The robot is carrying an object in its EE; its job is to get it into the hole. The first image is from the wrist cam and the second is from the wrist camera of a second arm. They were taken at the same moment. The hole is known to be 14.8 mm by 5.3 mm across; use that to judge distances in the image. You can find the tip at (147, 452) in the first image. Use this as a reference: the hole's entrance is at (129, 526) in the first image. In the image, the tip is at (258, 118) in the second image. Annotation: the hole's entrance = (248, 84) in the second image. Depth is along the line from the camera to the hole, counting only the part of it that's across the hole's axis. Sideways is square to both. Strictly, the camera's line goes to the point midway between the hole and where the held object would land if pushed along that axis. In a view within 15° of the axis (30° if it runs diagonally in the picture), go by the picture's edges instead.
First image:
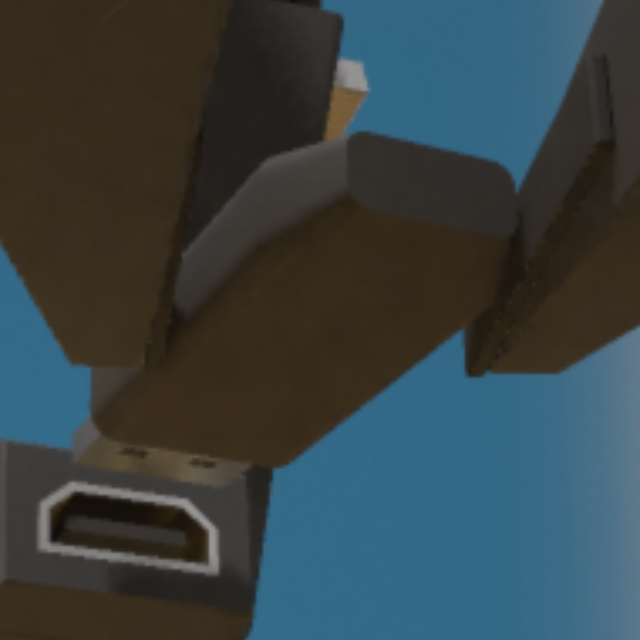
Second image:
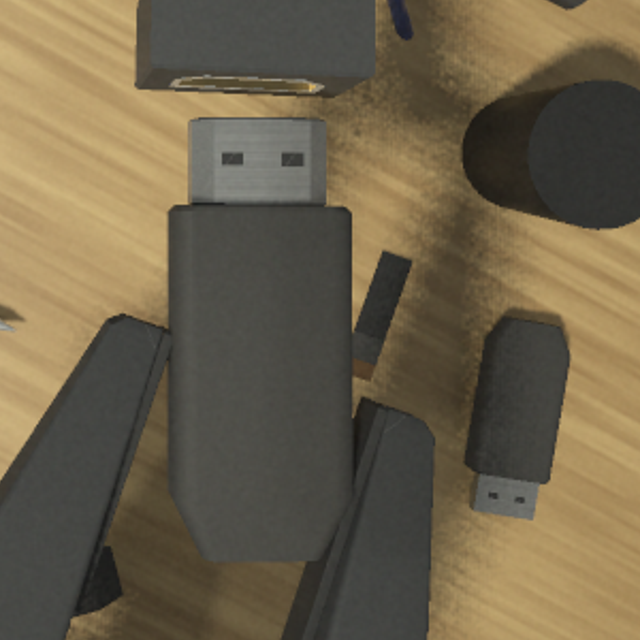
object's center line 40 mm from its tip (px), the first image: (396, 219)
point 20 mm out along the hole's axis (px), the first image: (224, 419)
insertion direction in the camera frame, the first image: [-0.29, 0.35, 0.89]
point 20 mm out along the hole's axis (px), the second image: (245, 269)
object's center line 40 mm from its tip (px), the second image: (258, 509)
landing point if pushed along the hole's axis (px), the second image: (258, 75)
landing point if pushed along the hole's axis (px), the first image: (128, 475)

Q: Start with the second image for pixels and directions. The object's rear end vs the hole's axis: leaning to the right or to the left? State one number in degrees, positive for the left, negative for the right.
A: -1

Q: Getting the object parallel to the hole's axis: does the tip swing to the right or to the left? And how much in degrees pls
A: right, 1 degree

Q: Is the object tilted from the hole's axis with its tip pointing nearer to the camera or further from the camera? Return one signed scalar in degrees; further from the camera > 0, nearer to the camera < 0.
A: -4

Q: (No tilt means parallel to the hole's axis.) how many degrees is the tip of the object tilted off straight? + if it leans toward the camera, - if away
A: +4°

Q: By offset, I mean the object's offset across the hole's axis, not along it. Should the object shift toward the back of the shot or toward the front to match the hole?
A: Toward the back

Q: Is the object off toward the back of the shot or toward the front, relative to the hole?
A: Toward the front

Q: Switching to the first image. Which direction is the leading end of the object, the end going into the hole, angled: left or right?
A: left
